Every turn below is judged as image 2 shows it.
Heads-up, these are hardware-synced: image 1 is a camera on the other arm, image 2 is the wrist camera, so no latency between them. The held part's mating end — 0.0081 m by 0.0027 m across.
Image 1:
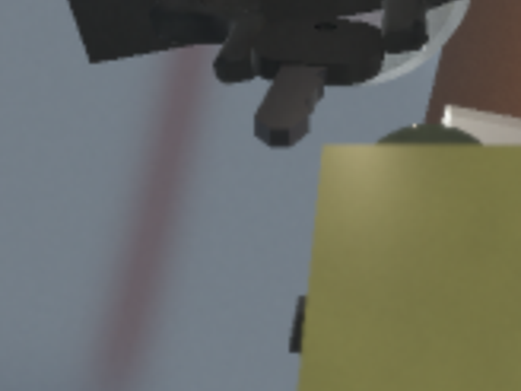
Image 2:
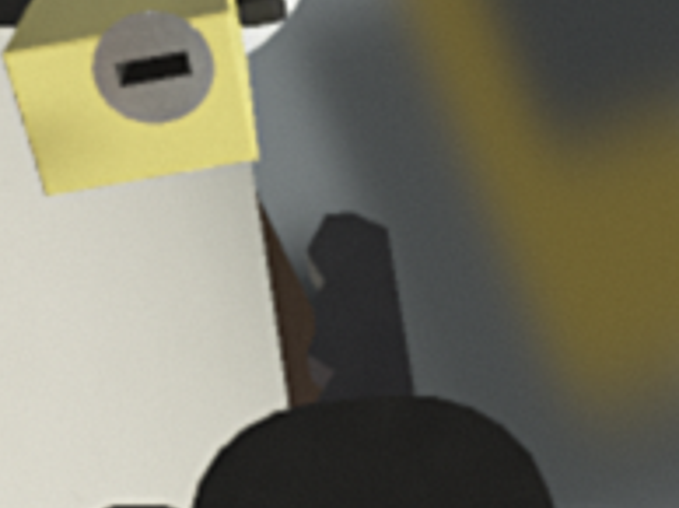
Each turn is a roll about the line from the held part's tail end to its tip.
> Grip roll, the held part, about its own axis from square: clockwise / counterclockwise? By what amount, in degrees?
Counterclockwise, 13°

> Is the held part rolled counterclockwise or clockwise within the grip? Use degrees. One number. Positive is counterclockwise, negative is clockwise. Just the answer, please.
13

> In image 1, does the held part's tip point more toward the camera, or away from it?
Toward
